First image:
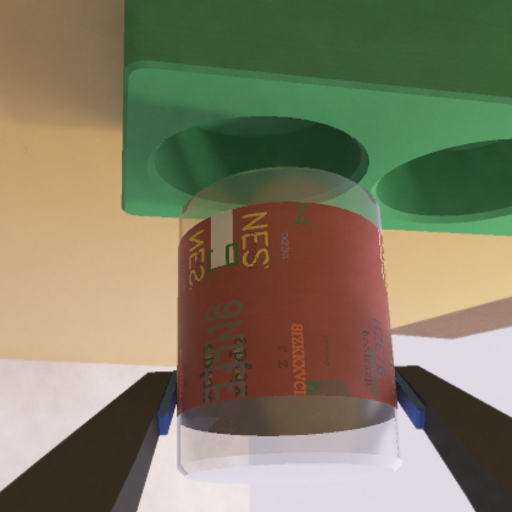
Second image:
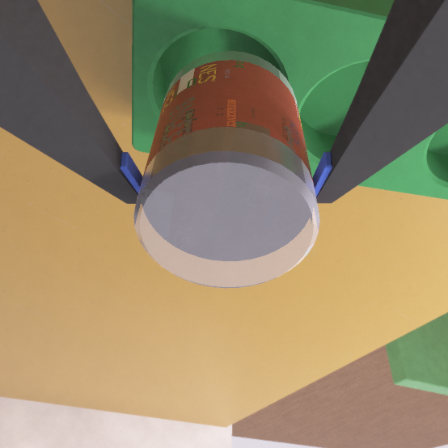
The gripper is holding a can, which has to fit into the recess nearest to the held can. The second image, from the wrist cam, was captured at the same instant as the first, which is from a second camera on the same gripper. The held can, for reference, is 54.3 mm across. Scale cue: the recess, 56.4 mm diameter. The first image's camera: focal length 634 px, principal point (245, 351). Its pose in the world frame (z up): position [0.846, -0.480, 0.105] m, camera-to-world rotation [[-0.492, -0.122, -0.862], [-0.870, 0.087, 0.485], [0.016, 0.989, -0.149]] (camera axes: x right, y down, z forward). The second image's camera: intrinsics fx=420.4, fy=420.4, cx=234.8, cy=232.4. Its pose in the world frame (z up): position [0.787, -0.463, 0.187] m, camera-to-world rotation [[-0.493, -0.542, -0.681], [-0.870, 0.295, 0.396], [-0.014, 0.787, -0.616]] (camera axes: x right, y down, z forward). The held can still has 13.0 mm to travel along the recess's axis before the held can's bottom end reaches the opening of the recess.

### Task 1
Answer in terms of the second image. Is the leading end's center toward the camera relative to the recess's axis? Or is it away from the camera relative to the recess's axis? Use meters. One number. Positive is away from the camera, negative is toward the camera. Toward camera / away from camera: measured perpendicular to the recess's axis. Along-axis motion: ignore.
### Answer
0.0003
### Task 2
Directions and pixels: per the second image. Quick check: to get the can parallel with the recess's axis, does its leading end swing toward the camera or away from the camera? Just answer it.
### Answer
toward
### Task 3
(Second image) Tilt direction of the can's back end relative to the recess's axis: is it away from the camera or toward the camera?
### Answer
toward
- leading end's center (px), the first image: (278, 218)
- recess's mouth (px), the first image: (257, 172)
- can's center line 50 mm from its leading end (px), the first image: (285, 398)
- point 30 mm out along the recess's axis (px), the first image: (259, 278)
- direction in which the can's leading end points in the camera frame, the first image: [-0.02, -0.96, 0.28]
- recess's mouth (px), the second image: (218, 96)
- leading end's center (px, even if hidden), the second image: (230, 116)
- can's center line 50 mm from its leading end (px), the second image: (228, 193)
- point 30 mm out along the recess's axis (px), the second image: (215, 142)
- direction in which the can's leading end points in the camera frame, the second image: [0.01, -0.70, 0.72]
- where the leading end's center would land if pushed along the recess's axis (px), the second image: (231, 97)
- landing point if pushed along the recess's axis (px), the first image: (277, 173)
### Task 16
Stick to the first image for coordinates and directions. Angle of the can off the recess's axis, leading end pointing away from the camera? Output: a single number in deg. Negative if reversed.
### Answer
7.8
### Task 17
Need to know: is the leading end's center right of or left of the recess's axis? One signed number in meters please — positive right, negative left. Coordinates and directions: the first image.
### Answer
0.0054
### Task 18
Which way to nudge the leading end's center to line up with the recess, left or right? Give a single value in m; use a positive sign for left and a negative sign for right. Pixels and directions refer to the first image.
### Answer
0.0054
